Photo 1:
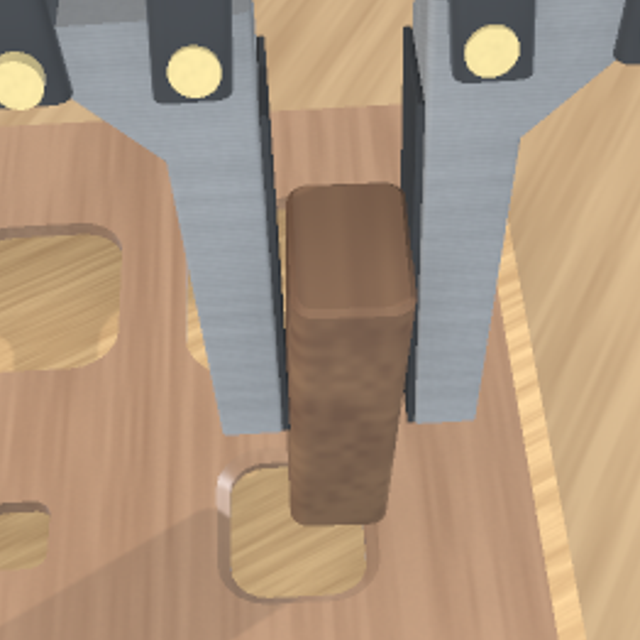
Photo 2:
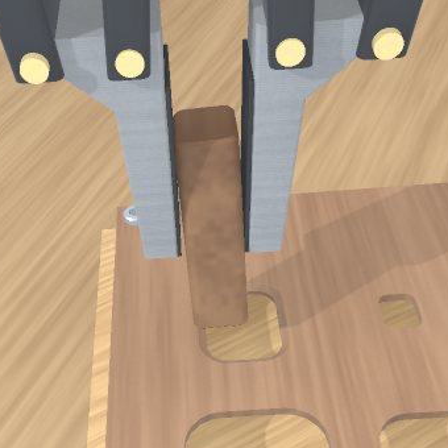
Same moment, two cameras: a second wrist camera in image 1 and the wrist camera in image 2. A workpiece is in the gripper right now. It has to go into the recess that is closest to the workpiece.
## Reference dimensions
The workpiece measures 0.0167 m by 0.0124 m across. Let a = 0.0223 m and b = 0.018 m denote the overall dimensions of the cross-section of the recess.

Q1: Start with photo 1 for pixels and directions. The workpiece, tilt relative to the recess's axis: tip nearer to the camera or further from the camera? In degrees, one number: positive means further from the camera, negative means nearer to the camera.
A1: +8

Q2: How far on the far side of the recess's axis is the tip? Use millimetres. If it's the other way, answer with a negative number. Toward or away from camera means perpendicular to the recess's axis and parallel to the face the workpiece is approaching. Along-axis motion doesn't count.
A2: +2.2

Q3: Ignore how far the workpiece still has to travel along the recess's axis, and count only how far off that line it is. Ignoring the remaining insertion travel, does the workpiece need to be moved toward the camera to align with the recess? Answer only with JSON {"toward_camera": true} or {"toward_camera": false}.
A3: {"toward_camera": true}

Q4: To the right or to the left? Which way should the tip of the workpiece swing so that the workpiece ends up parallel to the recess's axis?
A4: right

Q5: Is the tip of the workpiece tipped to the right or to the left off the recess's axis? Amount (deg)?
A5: 2° left

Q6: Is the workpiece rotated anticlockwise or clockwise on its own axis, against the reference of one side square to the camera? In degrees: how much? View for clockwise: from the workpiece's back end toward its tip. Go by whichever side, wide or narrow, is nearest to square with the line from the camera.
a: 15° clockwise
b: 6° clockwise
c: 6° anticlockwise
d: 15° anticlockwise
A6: c
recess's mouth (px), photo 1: [296, 521]
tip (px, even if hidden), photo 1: [335, 470]
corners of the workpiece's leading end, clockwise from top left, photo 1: [291, 421], [374, 418], [382, 521], [295, 524]
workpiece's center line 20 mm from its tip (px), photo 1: [341, 384]
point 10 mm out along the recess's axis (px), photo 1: [294, 475]
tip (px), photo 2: [219, 306]
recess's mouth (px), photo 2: [242, 321]
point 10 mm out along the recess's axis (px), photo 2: [241, 292]
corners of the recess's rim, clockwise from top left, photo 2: [202, 291], [273, 286], [285, 353], [207, 358]
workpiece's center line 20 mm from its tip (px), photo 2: [213, 233]
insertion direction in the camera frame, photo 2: [0.08, 0.67, 0.74]
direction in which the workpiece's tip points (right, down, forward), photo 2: [0.11, 0.76, 0.64]
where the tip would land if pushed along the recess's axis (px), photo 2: [220, 328]
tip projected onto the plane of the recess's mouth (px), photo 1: [336, 507]

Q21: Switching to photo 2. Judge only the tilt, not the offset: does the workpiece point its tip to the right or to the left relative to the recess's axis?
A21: right
